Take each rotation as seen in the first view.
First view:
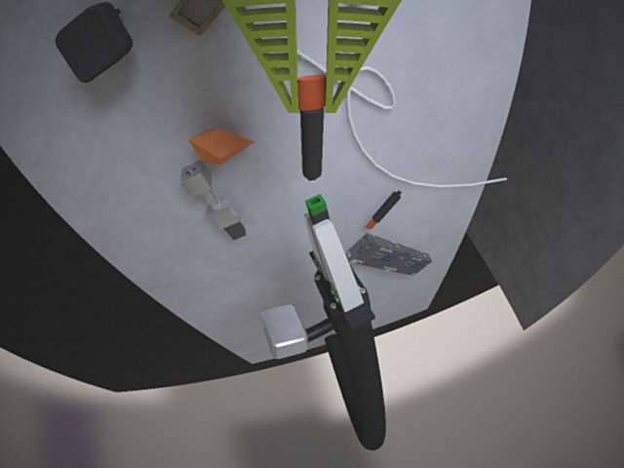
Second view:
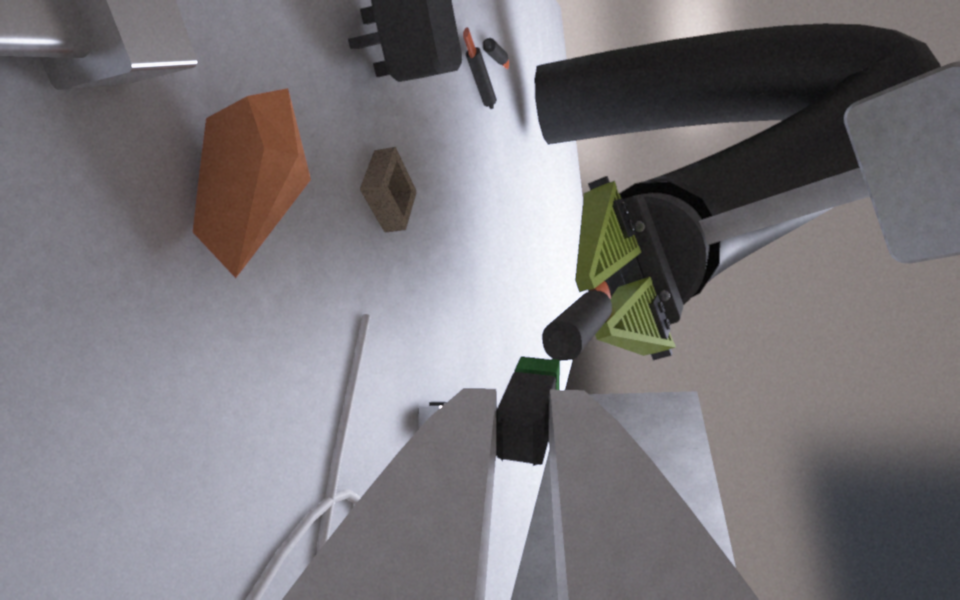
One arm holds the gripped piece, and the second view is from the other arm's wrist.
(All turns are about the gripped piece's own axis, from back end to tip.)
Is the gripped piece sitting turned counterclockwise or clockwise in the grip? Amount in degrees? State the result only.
counterclockwise, 14 deg
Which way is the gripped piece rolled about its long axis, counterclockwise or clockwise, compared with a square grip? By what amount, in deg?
counterclockwise, 14 deg
